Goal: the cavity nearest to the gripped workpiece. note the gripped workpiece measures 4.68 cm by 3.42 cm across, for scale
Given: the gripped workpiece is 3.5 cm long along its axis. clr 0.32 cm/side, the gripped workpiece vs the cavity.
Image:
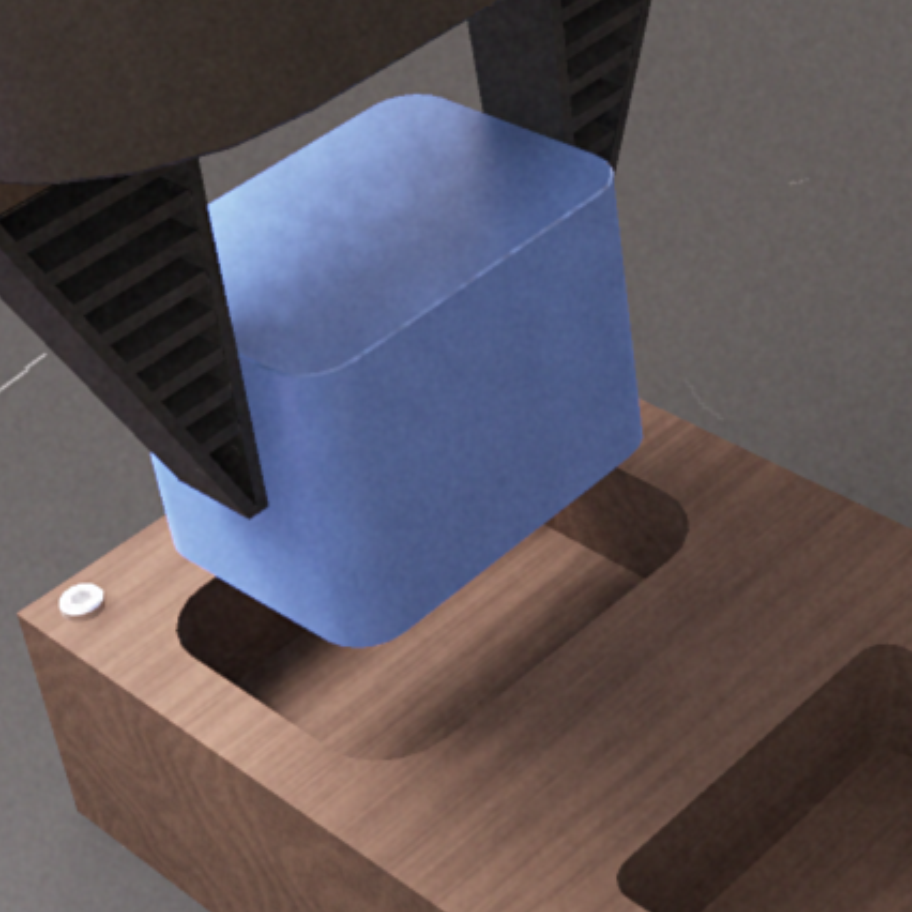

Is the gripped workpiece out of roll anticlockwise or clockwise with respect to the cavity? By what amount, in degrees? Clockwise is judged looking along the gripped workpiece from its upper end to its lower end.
Anticlockwise, 1 deg
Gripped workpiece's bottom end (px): [411, 485]
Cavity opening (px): [435, 571]
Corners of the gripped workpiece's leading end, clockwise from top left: [152, 540], [449, 334], [663, 431], [366, 664]
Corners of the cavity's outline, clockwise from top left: [144, 625], [476, 396], [720, 519], [385, 785]
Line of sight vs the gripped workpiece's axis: 52 deg
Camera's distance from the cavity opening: 28.0 cm
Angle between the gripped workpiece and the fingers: 0 deg
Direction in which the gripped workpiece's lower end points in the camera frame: [0.10, 0.82, 0.56]
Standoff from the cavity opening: 13.3 mm
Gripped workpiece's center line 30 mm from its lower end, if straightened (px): [371, 261]
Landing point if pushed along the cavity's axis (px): [427, 575]
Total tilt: 0 deg
